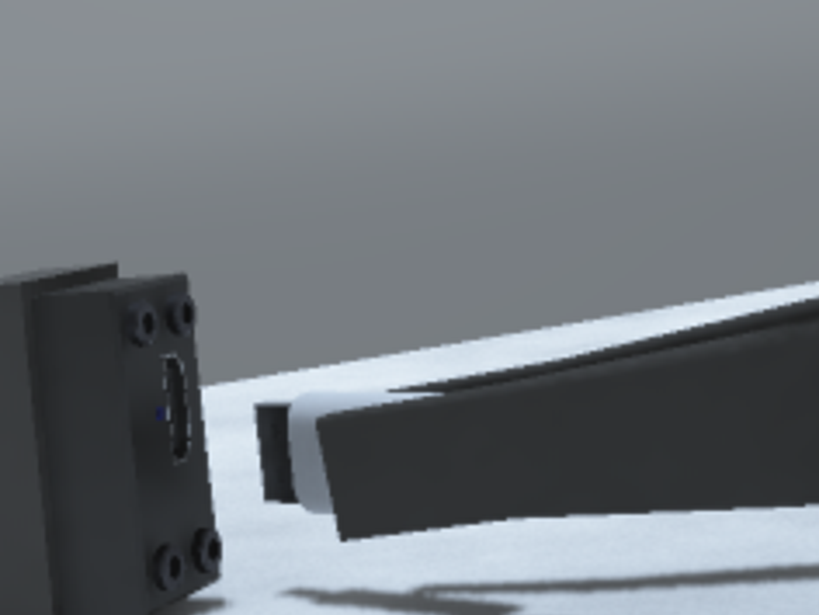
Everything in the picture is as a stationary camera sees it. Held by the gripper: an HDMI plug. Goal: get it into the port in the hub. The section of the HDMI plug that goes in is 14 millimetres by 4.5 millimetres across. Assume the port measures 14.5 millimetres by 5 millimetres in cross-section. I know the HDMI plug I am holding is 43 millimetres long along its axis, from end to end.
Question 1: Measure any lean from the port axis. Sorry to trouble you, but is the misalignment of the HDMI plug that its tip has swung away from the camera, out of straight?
Yes
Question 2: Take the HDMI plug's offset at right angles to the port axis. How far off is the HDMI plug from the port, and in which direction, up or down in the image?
6.7 mm down
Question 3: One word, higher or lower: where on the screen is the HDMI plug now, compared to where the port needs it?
lower
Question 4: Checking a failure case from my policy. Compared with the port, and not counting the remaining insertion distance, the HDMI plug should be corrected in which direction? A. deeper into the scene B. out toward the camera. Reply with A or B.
B
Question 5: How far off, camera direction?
13.0 mm too far from the camera.
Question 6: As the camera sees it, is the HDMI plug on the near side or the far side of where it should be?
the far side
